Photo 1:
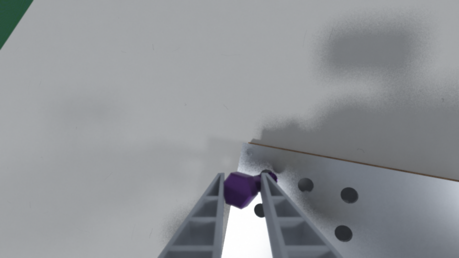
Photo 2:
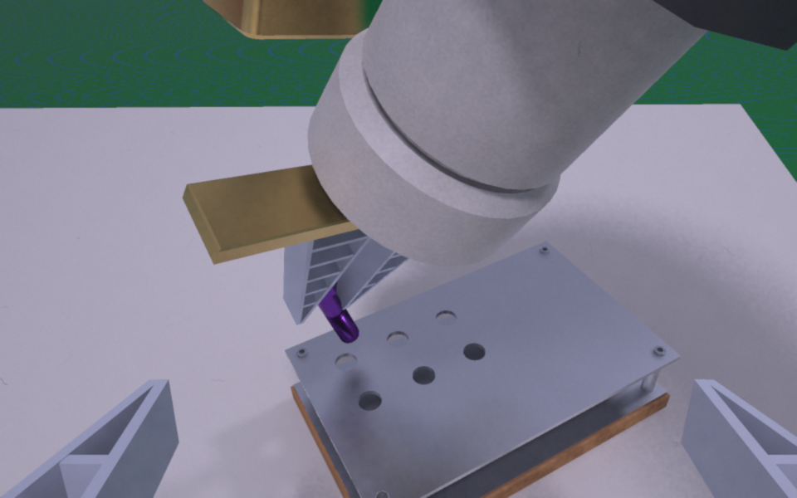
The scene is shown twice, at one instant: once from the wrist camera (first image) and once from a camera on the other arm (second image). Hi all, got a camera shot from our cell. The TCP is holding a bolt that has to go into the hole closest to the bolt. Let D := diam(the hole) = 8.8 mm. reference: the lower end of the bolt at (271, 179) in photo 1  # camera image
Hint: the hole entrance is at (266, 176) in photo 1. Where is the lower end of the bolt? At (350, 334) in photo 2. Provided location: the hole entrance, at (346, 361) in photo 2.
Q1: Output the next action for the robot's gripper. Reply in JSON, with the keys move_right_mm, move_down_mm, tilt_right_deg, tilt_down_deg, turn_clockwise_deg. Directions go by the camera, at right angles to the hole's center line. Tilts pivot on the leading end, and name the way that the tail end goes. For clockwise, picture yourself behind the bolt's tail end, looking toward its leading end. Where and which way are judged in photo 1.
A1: {"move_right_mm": -3.6, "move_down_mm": 0.3, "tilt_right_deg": 17, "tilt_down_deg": 0, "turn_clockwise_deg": 0}
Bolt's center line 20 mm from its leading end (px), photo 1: (255, 184)
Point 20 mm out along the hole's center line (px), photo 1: (262, 181)
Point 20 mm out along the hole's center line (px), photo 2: (340, 327)
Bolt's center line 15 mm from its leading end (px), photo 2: (336, 313)
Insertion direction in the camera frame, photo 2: [0.05, 0.76, 0.65]
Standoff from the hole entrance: 12.9 mm
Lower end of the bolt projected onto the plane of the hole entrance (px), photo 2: (353, 356)
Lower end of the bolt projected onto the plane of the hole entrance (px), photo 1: (272, 176)

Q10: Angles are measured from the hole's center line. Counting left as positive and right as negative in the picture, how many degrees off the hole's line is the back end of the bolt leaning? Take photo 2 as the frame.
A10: 15°

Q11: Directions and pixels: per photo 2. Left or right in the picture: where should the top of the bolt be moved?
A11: Right
